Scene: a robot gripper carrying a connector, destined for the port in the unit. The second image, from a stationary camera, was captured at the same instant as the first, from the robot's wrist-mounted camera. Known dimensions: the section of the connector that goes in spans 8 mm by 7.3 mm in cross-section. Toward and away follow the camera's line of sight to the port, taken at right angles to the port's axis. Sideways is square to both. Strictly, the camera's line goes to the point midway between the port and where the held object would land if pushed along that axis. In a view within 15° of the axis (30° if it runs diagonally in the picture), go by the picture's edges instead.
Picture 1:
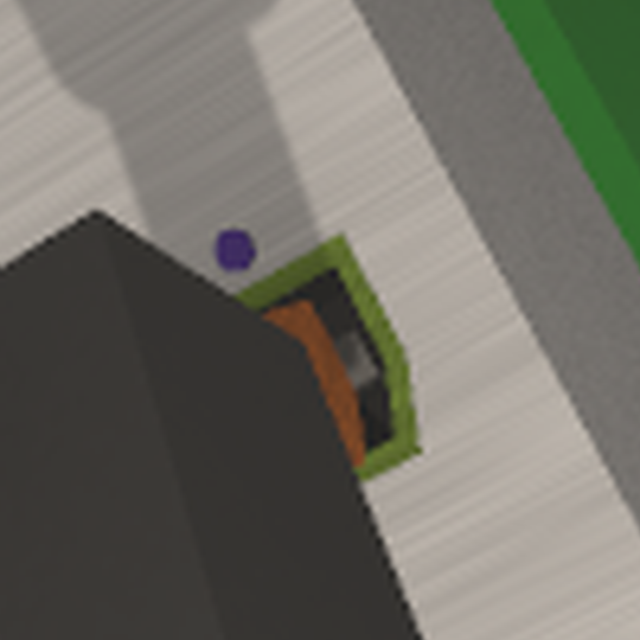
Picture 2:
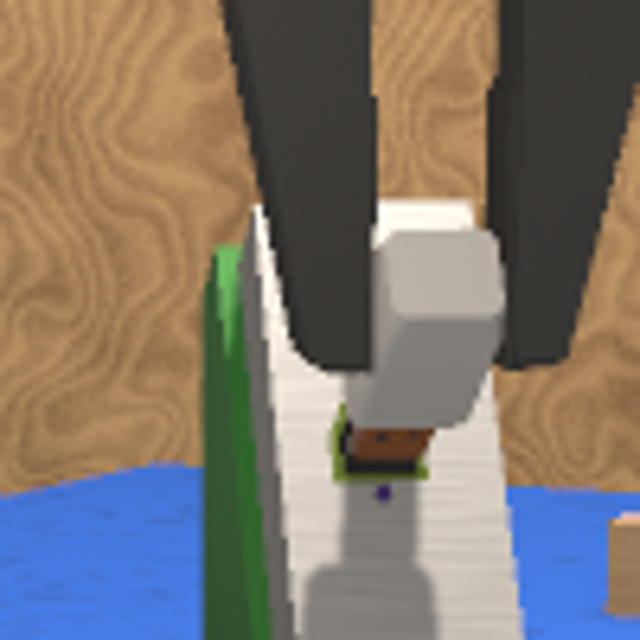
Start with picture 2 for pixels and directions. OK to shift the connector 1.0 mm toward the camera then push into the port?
Yes. It's already straight, so go ahead.
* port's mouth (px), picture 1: [304, 384]
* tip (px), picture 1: [282, 412]
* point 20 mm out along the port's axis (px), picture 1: [79, 460]
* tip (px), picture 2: [385, 430]
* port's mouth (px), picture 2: [377, 442]
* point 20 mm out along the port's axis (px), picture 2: [407, 361]
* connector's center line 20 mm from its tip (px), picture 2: [416, 348]
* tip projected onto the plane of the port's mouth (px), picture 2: [383, 436]
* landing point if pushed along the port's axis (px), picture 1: [299, 406]
